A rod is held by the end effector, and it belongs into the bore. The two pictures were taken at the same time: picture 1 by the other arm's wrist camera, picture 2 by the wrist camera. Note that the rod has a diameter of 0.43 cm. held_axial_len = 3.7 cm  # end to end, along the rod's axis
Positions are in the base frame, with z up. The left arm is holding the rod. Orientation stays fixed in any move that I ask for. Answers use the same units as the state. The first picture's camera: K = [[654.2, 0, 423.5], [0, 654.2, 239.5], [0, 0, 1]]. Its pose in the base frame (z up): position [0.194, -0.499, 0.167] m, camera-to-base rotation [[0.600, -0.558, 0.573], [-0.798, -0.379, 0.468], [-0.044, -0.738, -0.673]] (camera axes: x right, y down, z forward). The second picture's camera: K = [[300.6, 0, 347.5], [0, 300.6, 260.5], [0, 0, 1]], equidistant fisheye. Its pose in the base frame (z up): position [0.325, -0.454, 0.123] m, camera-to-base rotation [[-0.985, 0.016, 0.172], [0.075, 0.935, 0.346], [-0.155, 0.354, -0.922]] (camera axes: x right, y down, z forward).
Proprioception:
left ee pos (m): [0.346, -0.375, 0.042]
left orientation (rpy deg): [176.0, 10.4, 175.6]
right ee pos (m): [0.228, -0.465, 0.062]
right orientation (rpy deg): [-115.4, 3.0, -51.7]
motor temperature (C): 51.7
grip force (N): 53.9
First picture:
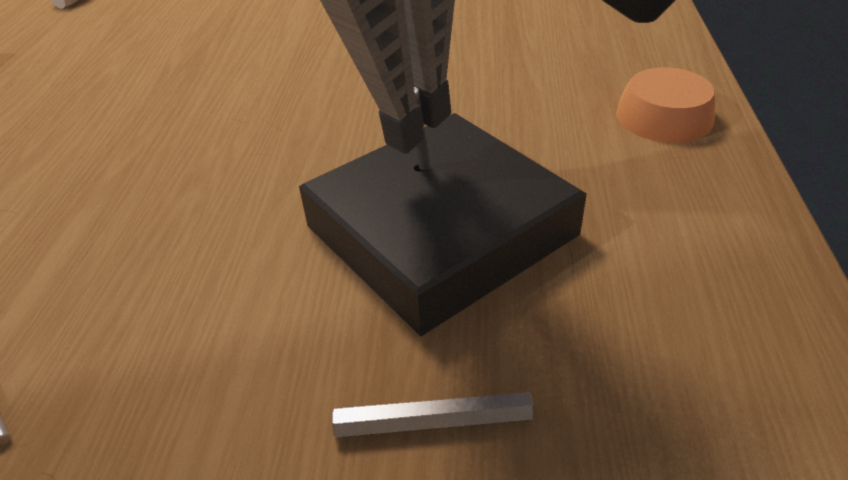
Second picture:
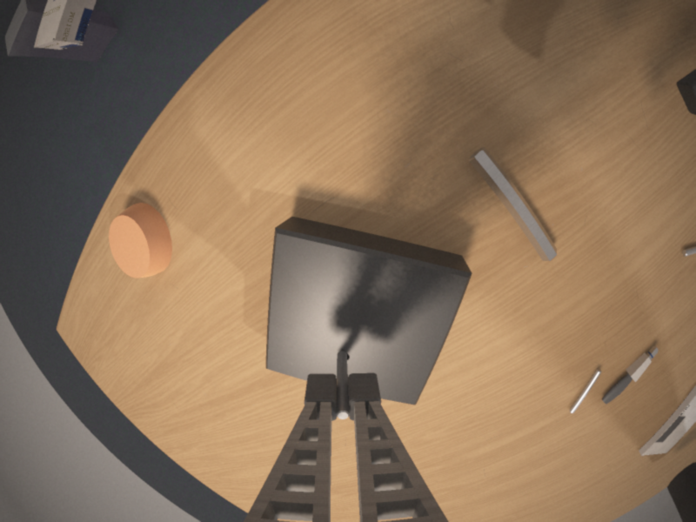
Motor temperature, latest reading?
51.7 C

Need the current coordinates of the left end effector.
[0.346, -0.375, 0.042]

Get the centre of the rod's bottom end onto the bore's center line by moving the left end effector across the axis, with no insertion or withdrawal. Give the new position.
[0.345, -0.373, 0.042]

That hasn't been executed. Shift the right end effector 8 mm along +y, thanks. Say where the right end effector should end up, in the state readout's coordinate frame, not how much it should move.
[0.228, -0.457, 0.062]
